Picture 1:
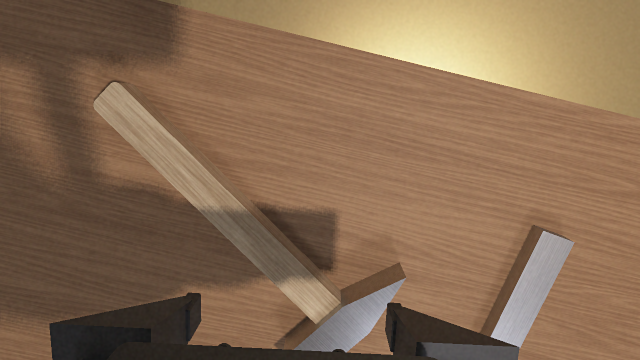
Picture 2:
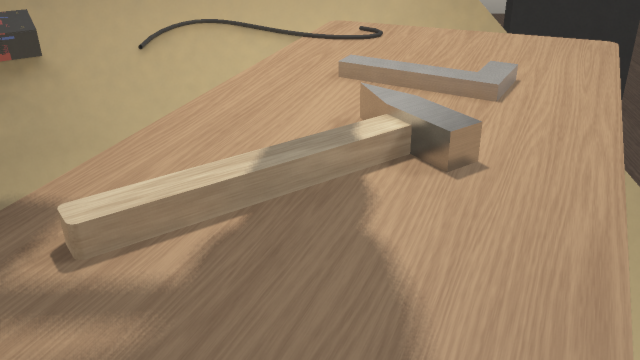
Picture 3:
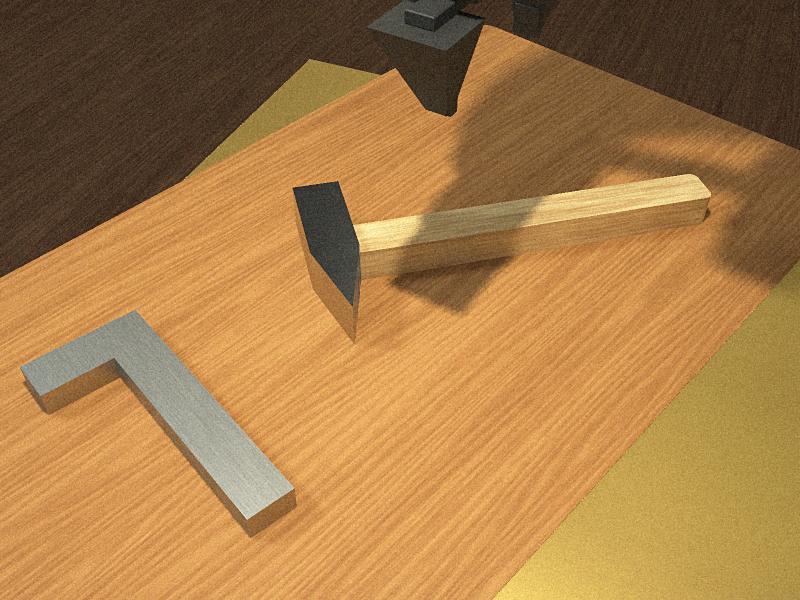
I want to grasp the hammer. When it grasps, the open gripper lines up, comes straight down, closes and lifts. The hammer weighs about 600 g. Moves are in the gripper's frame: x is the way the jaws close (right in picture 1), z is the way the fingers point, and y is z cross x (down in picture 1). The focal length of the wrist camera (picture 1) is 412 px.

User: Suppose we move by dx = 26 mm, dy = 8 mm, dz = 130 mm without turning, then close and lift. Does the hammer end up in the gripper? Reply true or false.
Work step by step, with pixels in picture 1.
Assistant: Open fingertips: (288, 232) and (395, 237)
Their height above the table: 10 mm
Way in: a finger hits the hammer at (280, 245).
Answer: false

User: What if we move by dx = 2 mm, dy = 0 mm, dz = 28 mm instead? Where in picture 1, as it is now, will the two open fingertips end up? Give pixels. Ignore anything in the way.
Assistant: (221, 279) and (381, 287)

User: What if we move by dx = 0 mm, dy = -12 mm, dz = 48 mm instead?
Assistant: (228, 241) and (374, 249)

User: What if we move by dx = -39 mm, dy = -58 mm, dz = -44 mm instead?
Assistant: (24, 192) and (289, 205)

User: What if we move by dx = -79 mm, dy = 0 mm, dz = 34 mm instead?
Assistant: (66, 267) and (220, 274)
